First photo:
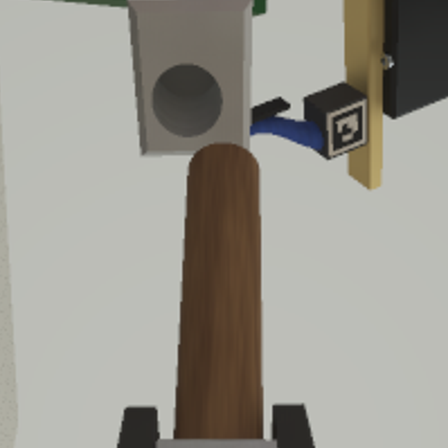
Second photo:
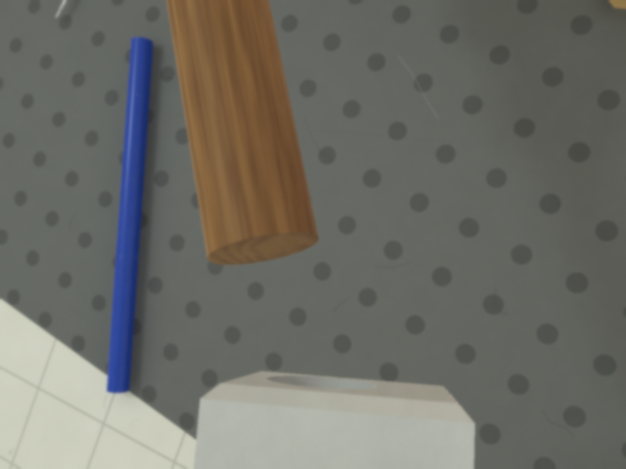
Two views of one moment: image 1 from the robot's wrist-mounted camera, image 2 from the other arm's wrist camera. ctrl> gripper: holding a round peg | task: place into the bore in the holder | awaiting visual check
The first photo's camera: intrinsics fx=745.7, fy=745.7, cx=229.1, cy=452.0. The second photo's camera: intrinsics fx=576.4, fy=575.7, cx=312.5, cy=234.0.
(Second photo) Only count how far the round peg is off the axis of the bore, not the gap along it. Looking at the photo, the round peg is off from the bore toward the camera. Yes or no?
Yes
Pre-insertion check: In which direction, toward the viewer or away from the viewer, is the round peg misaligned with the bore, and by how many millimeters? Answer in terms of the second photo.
Toward the viewer, 7 mm
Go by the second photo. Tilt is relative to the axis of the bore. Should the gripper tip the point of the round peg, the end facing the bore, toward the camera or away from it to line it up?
Away from it
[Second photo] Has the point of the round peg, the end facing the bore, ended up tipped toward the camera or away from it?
Toward the camera
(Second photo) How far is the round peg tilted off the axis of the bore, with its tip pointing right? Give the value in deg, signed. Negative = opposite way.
15
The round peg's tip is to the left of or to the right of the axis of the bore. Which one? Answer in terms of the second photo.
Left
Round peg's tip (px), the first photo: (223, 173)
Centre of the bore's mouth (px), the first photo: (187, 101)
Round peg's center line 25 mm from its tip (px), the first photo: (222, 242)
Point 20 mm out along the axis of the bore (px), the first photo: (186, 131)
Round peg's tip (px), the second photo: (263, 249)
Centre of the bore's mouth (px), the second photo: (321, 381)
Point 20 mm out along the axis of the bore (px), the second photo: (328, 270)
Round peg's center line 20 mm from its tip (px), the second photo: (244, 143)
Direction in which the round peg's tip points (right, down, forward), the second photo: [0.20, 0.95, -0.24]
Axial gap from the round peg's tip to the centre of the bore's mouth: 22 mm
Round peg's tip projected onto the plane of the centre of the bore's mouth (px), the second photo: (253, 381)
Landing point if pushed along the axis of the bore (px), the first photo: (221, 137)
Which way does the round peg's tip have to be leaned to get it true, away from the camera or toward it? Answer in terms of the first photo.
Away
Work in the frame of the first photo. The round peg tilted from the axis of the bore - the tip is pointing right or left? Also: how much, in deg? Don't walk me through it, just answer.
3° right
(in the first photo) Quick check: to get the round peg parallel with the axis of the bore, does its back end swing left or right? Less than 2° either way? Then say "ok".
Right
